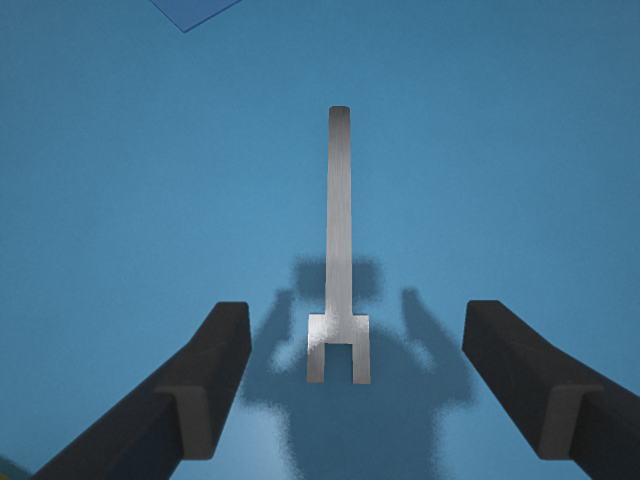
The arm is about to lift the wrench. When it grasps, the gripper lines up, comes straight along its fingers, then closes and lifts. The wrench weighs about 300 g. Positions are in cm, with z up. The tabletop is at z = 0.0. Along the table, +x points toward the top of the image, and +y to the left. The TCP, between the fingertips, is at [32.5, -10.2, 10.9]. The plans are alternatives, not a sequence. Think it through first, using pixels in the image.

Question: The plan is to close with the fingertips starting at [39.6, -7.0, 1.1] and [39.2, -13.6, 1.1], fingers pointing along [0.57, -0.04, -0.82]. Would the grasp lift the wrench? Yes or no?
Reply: Open fingertips: [292, 230] and [390, 236]
Their height above the table: 1.1 cm
Way in: clear.
The fingers overlap it by 0.4 cm from their tips.
Width at the pads: 1.6 cm
Once gripped, the pads press on it head-on.
Weight: about 300 g
Center of mass: [338, 238]
The pads can hold that.
Answer: Yes

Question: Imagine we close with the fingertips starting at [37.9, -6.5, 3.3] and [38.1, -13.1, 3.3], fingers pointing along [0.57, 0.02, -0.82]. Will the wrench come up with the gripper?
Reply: Open fingertips: [279, 244] and [390, 240]
Their height above the table: 3.3 cm
Way in: clear.
Between the pads: nothing. They close 2.2 cm short of it.
Answer: No.
